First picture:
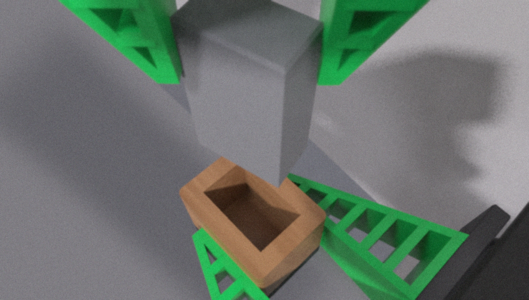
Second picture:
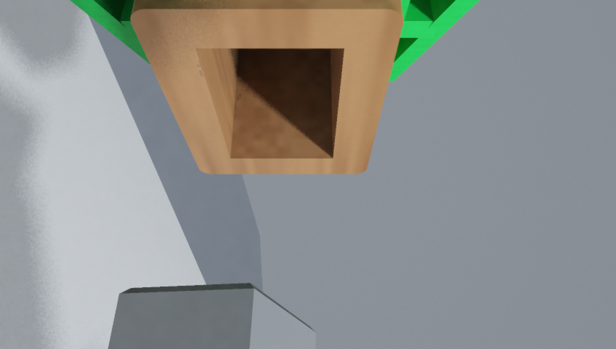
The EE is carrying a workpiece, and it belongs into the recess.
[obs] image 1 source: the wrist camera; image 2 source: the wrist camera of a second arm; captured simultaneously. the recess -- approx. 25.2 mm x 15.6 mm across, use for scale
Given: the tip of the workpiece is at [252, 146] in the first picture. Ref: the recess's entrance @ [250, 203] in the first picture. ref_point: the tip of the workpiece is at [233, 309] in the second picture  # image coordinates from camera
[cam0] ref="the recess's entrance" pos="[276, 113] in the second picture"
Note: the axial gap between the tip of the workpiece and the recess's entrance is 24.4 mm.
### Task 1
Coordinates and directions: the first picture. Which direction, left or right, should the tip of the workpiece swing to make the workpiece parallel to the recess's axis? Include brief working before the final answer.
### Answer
Tip at [252, 146]
30 mm back along its center line: [248, 58]
If it were straight, that would be at [242, 57]
The difference has a component of 6.2 px right
At about 5.51 px/mm, that's 6.2 / 5.51 = 1.1 mm
Its tail end leans asin(1.1 / 30) = 2° that way, so its tip points left
So: Right
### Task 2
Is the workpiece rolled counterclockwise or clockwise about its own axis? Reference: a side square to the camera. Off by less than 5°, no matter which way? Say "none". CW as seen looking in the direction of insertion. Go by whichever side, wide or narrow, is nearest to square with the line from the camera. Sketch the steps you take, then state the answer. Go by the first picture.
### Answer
Across its tip, its midline runs from [217, 127] to [290, 167]
Square to the camera, that would run from [209, 148] to [296, 144]
So it's rolled about 36° clockwise
So: Clockwise
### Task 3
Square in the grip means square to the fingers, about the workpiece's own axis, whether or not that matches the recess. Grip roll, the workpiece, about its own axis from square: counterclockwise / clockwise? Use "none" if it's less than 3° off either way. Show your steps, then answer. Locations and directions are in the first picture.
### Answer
Across its tip, its midline runs from [217, 127] to [290, 167]
Square in the fingers, that would run from [209, 146] to [296, 147]
So it's rolled about 32° clockwise
So: Clockwise
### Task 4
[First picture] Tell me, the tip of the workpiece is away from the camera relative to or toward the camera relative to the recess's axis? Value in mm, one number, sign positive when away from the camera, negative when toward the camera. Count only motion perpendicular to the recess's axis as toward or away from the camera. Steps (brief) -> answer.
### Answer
The first picture: tip at [252, 146], recess at [250, 203]
The second picture: tip at [233, 309], recess at [276, 113]
Let g be the gap along the axis, d the offset away from the first picture's camera, and s the offset to the right in the first picture
s ≈ 2.6 mm
In the first picture it looks 13.4 mm out along the axis: 0.42 g + 0.91 d - 0.02 s = 13.4
In the second picture it looks 21.4 mm out along the axis: 0.84 g + 0.46 d - 0.27 s = 21.4
Solving: g = 24.4 mm, d = 3.5 mm
So: 3.5
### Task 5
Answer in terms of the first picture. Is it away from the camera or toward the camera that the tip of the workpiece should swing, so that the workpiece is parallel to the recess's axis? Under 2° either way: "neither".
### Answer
neither
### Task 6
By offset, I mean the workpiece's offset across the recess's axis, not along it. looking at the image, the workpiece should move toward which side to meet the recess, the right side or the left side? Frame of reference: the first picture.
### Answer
the left side
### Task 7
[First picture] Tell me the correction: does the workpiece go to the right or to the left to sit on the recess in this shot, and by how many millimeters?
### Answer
To the left, 2.6 millimeters
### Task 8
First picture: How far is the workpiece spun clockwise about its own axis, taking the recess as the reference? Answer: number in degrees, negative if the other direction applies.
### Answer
-14
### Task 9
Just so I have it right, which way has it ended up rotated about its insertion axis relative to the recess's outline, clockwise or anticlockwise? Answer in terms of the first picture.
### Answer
Anticlockwise
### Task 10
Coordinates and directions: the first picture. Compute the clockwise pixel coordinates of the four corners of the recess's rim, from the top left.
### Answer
[202, 192], [242, 160], [301, 214], [260, 252]
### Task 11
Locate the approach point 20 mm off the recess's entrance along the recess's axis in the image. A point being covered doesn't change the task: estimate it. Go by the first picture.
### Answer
[245, 169]
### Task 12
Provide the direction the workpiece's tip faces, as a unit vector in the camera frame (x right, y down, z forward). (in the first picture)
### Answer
[0.00, 0.53, 0.85]
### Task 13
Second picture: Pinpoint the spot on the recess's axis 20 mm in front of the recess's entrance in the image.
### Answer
[271, 266]
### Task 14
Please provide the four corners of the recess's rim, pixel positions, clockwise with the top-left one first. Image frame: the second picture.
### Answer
[195, 48], [344, 48], [333, 158], [230, 158]
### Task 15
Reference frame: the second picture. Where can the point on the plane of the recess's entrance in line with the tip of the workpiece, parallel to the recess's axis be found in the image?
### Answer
[246, 118]
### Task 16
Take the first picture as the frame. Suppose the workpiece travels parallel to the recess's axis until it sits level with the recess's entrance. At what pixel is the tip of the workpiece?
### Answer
[258, 191]
